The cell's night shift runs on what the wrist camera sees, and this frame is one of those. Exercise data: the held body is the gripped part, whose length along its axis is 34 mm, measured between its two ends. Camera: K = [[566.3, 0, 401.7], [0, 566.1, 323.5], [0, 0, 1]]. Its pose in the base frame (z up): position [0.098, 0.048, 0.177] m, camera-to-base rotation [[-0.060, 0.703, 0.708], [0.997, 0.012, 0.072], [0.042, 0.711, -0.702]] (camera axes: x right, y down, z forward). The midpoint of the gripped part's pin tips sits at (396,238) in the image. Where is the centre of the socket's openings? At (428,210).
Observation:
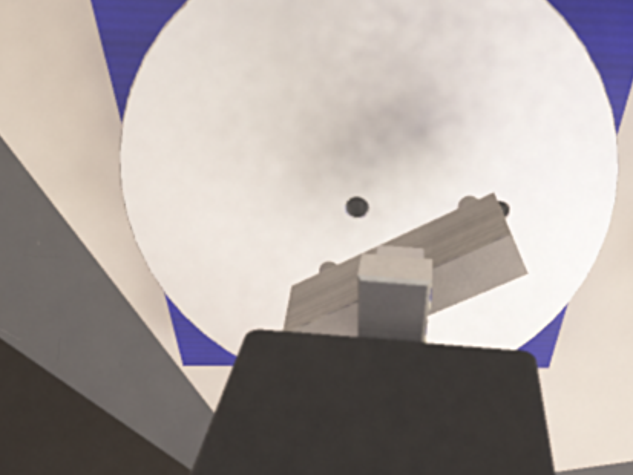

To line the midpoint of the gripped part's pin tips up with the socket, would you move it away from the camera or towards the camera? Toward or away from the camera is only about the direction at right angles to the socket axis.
Away
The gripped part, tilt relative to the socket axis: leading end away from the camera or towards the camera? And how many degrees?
1 degree away
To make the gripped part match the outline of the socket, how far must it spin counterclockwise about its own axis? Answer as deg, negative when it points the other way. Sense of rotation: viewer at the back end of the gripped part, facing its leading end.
-29
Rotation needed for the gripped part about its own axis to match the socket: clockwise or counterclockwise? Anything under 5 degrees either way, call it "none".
Clockwise
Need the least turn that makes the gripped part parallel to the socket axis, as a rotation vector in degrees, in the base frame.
[0, 1, 0]
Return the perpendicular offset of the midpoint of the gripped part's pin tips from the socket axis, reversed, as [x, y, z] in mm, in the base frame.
[0.2, 10.8, 0.0]
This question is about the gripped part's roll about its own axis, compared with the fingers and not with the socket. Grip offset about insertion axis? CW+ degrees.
-29°
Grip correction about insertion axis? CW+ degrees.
+29°
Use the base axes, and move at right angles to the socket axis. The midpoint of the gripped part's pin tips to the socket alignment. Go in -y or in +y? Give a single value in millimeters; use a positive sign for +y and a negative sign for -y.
+10.8
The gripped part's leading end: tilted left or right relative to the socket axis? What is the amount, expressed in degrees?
0 degrees
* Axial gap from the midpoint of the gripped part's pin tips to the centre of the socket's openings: 18.6 mm
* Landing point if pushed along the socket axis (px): (394,208)
